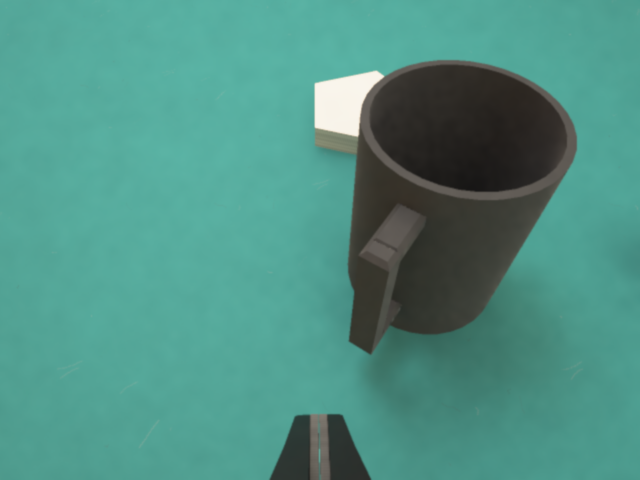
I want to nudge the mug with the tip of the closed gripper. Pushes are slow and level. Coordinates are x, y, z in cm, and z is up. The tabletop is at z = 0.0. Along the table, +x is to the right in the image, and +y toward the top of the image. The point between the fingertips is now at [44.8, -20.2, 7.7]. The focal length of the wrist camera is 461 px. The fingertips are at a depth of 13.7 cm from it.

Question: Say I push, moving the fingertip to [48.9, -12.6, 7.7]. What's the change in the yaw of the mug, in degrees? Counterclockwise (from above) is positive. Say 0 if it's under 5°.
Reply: 0

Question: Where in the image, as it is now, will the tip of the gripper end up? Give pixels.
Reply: [423, 220]

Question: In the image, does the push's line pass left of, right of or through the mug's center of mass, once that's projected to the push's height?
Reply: Through it
